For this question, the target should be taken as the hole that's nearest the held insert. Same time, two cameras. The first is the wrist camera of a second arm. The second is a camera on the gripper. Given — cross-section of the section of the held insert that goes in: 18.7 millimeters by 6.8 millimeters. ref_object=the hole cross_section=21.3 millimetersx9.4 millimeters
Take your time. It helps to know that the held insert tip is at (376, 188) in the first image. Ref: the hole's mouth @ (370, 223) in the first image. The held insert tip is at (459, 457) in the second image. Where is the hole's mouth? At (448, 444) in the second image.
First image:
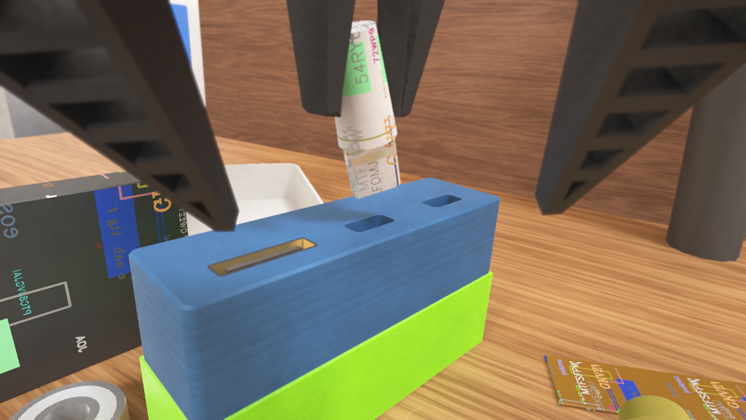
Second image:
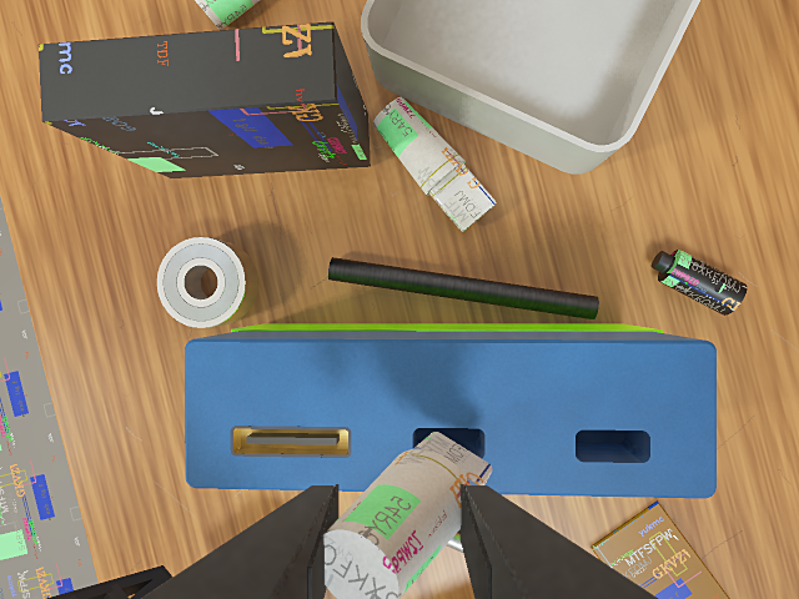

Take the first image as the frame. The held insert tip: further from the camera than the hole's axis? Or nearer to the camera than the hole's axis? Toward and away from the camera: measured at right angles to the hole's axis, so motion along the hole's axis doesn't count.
further
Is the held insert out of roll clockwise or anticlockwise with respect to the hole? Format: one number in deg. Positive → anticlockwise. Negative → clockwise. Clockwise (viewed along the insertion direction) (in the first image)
-26.4
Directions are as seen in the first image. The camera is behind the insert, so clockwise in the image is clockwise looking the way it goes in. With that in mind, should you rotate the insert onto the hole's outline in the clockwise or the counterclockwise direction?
Rotate it in the counterclockwise direction.
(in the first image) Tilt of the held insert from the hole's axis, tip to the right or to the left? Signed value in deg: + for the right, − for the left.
10.7
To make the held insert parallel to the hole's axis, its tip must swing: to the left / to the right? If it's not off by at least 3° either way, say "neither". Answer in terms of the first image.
left
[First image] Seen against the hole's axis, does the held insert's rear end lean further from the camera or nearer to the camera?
nearer
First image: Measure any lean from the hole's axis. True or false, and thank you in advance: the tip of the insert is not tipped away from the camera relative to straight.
False
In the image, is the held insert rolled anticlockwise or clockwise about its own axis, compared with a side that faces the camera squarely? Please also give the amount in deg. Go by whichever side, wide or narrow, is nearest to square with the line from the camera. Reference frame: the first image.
anticlockwise, 13.8°
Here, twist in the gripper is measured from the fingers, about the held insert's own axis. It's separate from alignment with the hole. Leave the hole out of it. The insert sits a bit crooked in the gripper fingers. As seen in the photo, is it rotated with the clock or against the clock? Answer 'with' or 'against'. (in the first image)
with
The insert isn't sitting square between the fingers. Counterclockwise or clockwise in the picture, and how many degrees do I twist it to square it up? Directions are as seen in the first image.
Counterclockwise, 25.3°
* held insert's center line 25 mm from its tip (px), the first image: (366, 130)
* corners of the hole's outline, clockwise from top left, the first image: (341, 225), (380, 214), (396, 220), (358, 233)
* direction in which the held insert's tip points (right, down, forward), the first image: [0.14, 0.80, 0.58]
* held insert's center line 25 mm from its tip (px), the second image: (426, 493)
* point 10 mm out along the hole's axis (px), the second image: (449, 453)
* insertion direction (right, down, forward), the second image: [0.06, -0.01, 1.00]
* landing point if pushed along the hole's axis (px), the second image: (457, 444)
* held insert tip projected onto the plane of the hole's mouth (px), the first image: (374, 221)
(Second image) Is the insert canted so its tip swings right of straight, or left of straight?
Right
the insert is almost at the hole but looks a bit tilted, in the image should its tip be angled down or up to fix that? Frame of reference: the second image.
its tip should be angled down.
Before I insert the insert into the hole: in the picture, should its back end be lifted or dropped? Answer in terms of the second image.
Lifted
